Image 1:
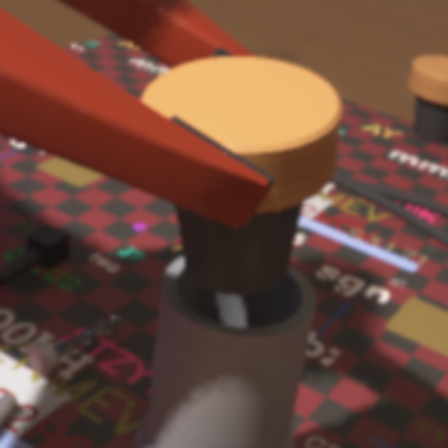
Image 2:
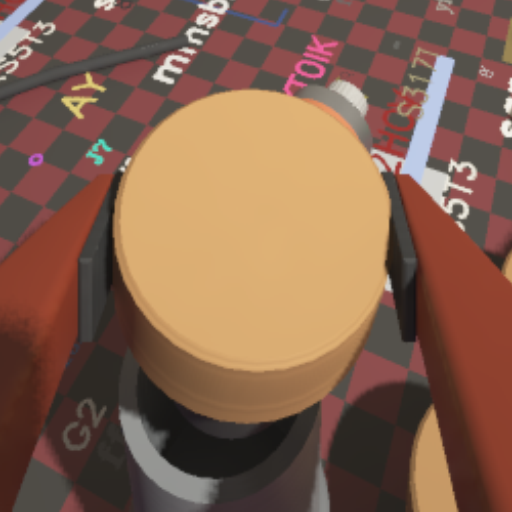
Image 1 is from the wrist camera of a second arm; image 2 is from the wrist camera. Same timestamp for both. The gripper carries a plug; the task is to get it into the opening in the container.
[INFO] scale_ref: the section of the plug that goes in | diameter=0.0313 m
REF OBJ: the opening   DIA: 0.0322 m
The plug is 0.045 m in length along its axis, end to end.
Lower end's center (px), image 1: (236, 261)
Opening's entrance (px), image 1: (239, 288)
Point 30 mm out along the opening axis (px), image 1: (255, 183)
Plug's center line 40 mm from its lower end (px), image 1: (241, 118)
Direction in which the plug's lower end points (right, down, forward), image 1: [-0.03, 0.86, 0.51]
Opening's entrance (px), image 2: (221, 372)
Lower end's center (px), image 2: (233, 351)
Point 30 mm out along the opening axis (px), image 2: (215, 270)
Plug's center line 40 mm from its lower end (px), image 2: (253, 222)
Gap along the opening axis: 9 mm
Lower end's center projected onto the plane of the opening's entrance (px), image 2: (234, 381)
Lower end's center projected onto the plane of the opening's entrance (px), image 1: (231, 293)
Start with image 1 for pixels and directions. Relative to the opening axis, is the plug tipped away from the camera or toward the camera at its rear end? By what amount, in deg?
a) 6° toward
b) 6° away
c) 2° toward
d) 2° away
a
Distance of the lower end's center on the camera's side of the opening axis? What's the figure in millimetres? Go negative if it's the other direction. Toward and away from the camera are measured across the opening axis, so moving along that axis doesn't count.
+2
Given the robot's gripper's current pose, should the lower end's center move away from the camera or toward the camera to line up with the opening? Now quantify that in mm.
Away, 2 mm
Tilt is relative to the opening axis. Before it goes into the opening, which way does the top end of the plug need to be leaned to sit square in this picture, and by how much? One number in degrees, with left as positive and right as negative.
-5°
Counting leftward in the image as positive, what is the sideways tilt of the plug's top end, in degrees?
5°
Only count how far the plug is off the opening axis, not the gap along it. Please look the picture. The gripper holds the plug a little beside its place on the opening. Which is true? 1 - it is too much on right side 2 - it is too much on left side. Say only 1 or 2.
2
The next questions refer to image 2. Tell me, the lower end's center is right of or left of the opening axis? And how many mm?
Right, 2 mm
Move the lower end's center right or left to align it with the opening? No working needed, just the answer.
Left
